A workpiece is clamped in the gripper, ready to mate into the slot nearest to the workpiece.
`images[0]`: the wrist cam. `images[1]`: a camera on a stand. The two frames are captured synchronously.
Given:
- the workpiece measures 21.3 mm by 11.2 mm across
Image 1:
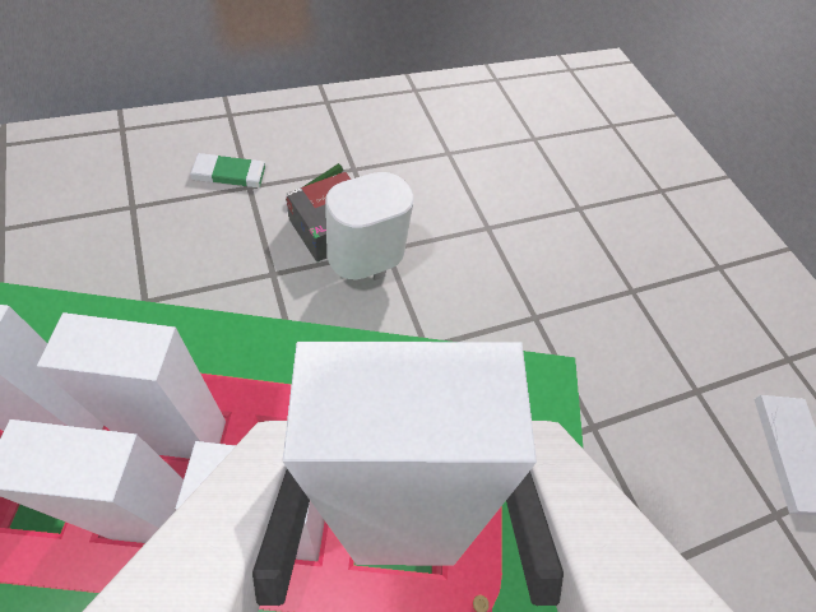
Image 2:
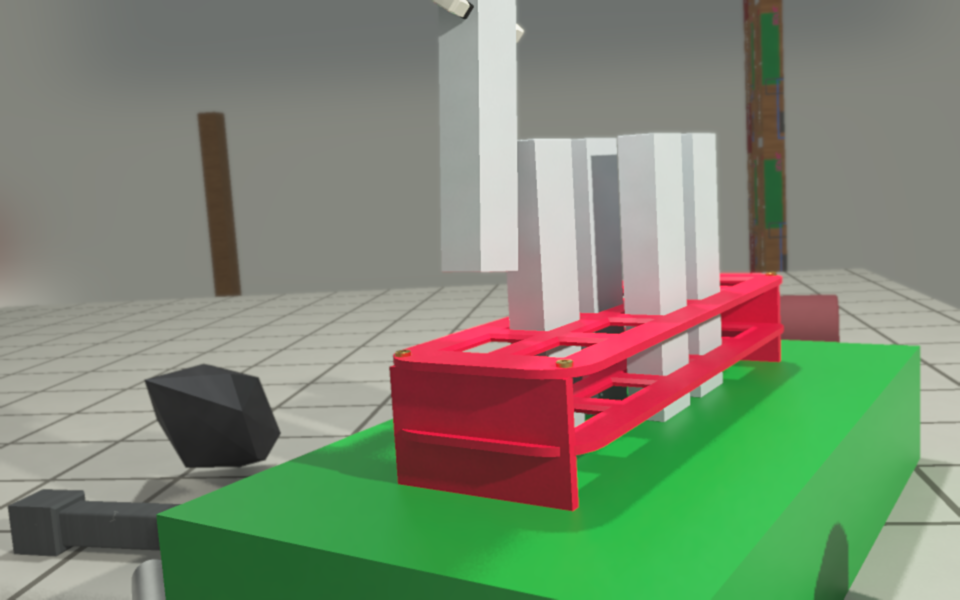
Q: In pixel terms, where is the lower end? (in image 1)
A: x=405, y=537

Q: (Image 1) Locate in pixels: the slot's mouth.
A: x=400, y=542

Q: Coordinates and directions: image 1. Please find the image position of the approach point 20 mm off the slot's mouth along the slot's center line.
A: x=410, y=530

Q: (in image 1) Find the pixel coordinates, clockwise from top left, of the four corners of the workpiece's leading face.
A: x=359, y=510, x=451, y=511, x=453, y=565, x=356, y=565

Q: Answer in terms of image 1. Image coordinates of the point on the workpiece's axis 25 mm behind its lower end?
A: x=406, y=517

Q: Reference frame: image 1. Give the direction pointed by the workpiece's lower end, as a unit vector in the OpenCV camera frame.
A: [-0.01, 0.52, 0.85]

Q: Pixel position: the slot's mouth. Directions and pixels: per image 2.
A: x=487, y=342

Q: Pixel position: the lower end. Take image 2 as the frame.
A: x=480, y=271

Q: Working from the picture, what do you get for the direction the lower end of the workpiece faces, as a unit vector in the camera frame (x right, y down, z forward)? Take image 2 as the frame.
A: [0.01, 1.00, 0.04]

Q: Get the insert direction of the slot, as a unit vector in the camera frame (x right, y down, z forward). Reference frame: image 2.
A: [0.06, 0.99, 0.13]

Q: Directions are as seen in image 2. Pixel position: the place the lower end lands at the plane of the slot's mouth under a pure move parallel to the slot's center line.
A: x=485, y=341

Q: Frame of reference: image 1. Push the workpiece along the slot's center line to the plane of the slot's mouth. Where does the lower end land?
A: x=397, y=547

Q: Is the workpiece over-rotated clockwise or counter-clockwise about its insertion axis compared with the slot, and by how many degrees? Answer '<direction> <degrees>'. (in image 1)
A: counter-clockwise 5

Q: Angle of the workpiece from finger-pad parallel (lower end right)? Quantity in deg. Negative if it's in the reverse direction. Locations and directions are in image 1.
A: 0

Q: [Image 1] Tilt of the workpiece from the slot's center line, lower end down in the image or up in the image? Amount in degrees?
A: 0°

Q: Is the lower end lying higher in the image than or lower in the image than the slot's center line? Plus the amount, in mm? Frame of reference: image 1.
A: 1 mm lower

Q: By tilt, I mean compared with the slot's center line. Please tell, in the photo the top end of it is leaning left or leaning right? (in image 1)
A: left

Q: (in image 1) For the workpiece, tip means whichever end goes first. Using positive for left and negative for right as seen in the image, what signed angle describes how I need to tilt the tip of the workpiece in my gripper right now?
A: 6°

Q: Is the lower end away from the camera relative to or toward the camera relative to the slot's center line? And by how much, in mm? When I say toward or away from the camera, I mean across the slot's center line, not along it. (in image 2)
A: 1 mm away

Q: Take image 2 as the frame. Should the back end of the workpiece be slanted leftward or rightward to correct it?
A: It should be slanted leftward.

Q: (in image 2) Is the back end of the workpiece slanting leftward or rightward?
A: It slants rightward.

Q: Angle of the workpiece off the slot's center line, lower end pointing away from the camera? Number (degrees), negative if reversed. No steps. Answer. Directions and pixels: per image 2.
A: -5

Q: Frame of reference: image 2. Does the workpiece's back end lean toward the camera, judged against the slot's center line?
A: No
